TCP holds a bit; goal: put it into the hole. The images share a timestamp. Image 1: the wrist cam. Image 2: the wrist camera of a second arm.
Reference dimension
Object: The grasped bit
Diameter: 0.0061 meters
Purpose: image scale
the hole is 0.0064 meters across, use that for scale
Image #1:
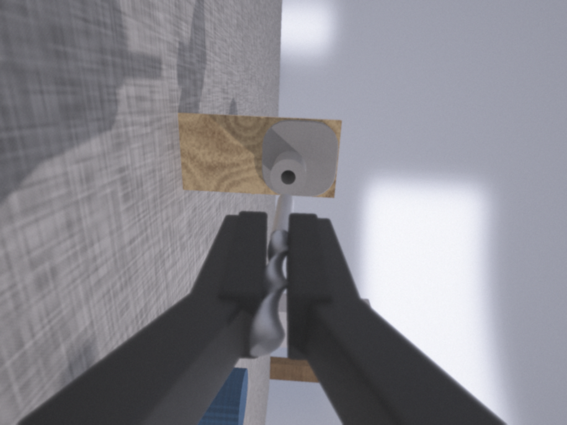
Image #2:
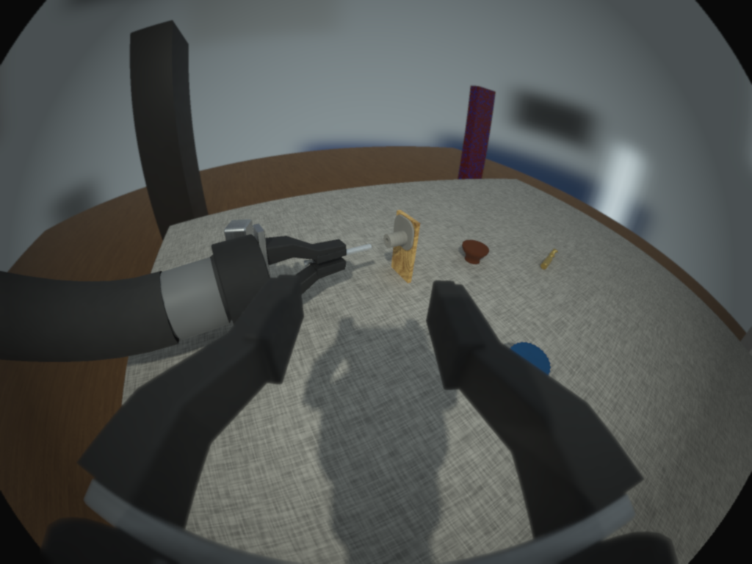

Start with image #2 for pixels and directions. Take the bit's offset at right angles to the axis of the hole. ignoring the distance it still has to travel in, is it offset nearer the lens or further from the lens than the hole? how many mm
nearer the lens, 3 mm
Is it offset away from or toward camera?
Toward
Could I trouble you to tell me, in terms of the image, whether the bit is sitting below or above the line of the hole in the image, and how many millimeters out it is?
Below, 2 mm
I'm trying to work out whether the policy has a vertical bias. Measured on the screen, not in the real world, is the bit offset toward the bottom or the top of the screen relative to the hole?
Bottom
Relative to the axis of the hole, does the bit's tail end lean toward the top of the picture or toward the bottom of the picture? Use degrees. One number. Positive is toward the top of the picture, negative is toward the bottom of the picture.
-1
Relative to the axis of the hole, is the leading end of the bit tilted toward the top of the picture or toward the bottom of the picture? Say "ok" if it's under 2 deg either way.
ok
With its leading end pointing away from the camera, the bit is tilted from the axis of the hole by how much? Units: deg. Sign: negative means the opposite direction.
+1
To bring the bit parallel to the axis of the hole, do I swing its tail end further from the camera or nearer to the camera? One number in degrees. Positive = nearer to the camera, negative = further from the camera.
-1
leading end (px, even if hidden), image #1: (285, 200)
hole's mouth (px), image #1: (288, 177)
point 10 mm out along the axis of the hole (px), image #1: (287, 183)
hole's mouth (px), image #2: (387, 241)
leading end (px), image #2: (370, 246)
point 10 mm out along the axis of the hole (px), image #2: (379, 242)
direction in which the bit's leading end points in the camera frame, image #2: [0.87, -0.27, 0.41]
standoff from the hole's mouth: 22 mm
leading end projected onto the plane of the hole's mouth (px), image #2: (388, 242)
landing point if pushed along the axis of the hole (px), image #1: (288, 185)
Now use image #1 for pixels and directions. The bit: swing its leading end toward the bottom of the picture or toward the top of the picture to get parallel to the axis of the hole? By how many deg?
2 deg down
